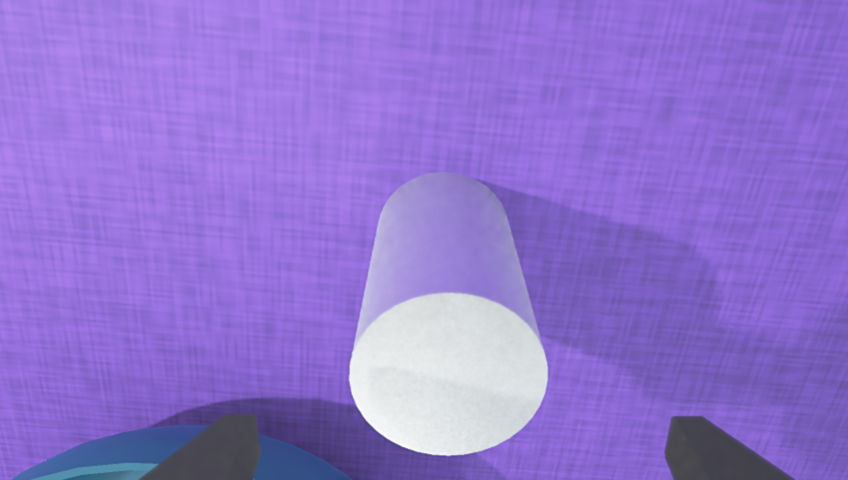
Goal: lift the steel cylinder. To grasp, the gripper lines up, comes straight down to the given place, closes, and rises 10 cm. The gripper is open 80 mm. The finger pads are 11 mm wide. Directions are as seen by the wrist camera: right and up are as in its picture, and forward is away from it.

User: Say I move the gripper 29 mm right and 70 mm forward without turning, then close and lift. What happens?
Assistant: A finger hits the steel cylinder on the way in.

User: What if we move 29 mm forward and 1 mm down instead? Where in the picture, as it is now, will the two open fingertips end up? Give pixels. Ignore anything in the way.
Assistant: (289, 400) and (622, 402)
